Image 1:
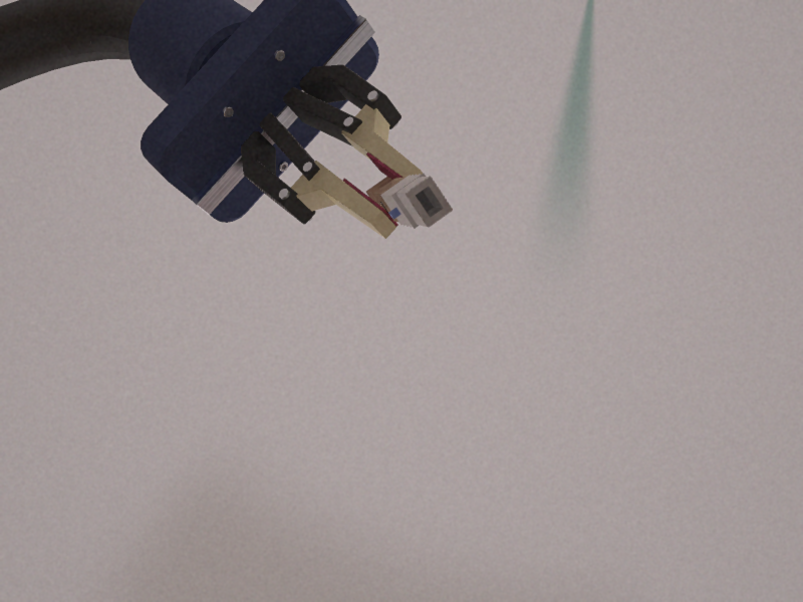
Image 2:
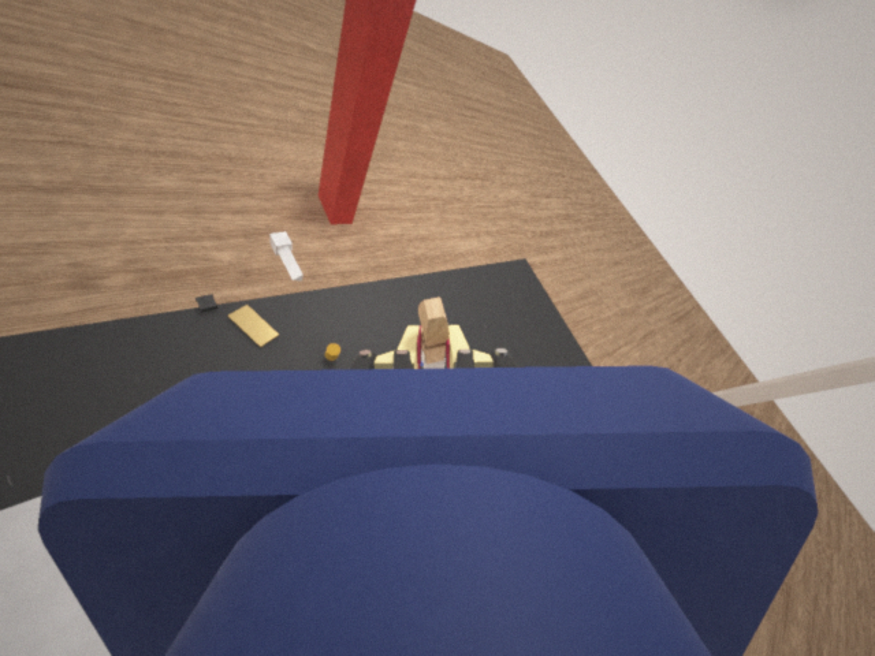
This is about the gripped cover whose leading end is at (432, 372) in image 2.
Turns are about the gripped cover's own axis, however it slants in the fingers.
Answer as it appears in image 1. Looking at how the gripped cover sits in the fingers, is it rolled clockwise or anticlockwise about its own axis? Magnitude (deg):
Clockwise, 12.8 degrees
